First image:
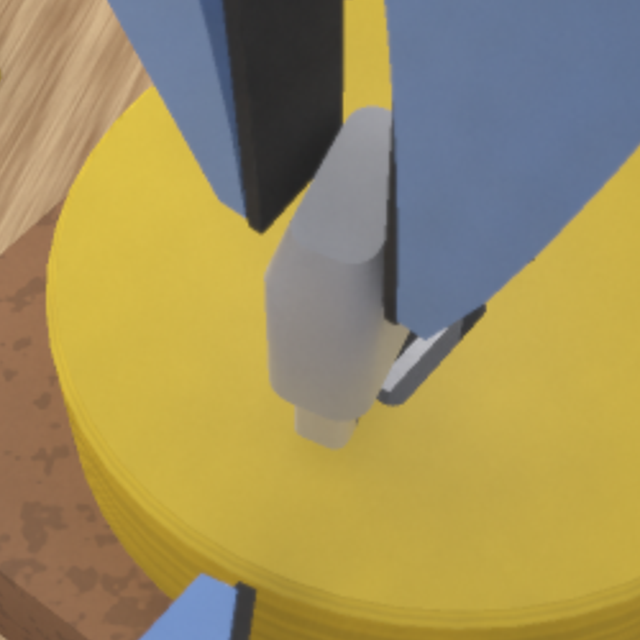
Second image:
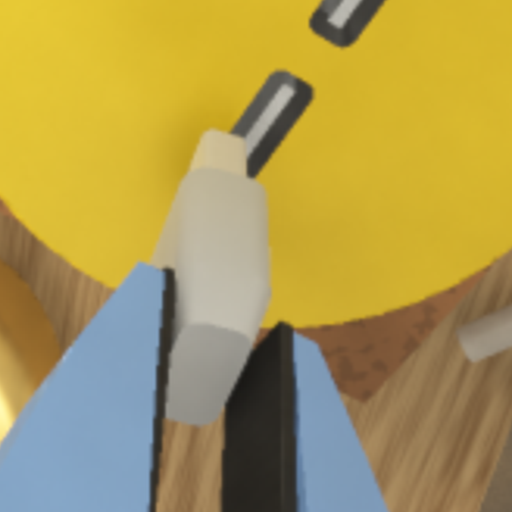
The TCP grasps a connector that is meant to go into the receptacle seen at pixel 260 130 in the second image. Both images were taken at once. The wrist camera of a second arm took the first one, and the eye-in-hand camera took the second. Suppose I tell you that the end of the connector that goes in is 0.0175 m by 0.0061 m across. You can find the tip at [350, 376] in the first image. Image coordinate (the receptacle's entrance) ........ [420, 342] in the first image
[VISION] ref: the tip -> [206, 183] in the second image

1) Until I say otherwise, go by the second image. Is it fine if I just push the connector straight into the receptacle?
No. Tilt the connector's back end 7 degrees towards the camera, pivoting on its tip. Roll it 13 degrees clockwise, as seen from its back end. Move the connector 6.9 mm right and 7.2 mm towards the camera. Then push it straight in.
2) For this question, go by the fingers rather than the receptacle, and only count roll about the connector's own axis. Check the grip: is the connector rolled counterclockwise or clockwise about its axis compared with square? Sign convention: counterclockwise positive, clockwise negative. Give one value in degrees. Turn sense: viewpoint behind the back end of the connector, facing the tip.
13
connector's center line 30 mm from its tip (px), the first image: [360, 220]
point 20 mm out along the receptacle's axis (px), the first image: [433, 223]
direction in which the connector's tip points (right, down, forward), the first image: [0.02, 0.39, 0.92]
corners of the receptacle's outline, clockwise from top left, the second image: [276, 64], [320, 90], [245, 191], [204, 168]
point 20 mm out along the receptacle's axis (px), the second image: [260, 205]
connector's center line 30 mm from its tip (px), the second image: [200, 339]
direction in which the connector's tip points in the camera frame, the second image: [0.07, -0.58, 0.81]
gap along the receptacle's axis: 2.3 mm
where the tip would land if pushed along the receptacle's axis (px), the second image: [207, 174]
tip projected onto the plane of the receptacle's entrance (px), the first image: [349, 388]
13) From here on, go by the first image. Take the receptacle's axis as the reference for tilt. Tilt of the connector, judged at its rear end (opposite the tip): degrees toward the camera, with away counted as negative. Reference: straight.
7°
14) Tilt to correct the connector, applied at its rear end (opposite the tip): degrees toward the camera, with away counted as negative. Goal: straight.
-7°
